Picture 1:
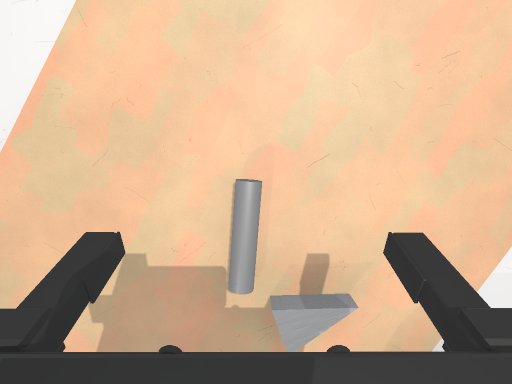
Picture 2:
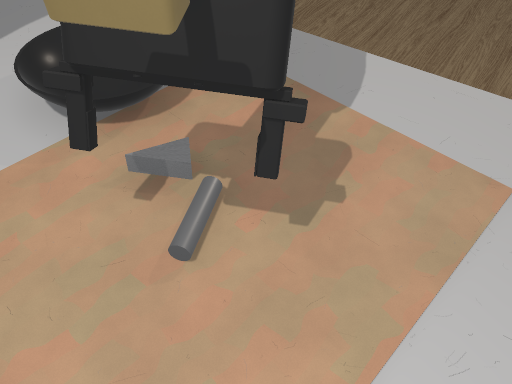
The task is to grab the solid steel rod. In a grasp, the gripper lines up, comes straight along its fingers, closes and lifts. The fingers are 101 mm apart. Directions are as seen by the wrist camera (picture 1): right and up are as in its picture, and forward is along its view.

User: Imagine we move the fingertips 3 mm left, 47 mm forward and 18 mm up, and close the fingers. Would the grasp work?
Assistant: No.
